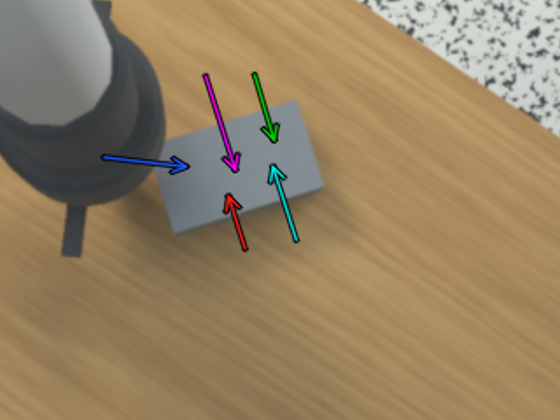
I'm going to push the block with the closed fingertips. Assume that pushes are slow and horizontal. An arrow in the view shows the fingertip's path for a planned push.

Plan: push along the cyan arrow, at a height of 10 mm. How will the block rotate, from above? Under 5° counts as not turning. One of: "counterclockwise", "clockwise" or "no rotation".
counterclockwise
